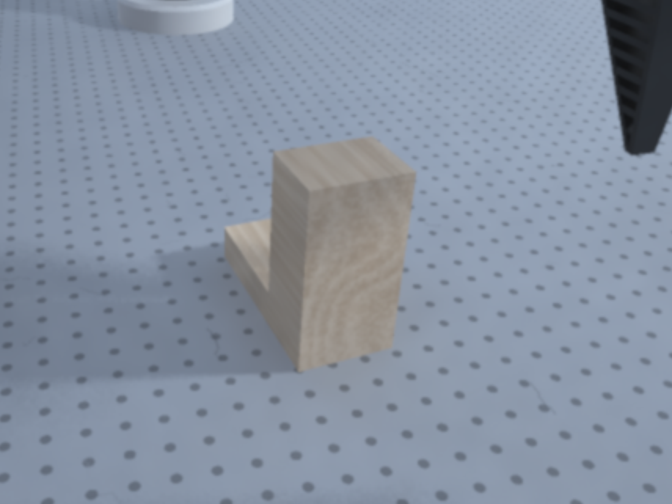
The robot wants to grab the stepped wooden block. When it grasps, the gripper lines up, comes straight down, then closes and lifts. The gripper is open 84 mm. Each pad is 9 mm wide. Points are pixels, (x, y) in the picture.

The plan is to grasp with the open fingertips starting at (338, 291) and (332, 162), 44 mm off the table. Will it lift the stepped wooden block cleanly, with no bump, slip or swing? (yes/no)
yes
